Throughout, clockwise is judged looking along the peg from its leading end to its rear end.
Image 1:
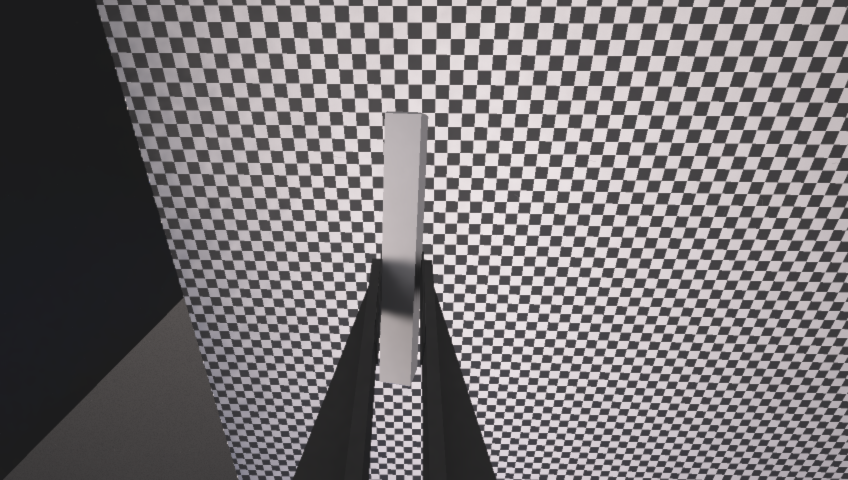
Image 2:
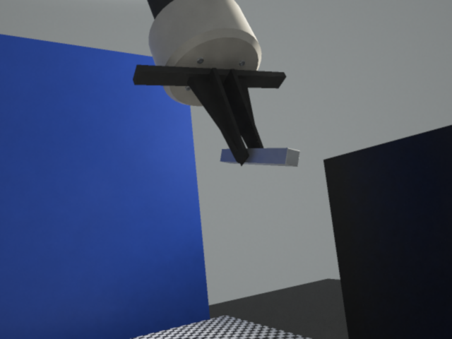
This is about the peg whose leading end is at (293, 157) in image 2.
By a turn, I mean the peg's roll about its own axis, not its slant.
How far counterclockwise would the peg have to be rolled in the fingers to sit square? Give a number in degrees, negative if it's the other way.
14
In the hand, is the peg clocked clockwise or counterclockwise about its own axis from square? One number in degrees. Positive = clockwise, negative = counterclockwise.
14
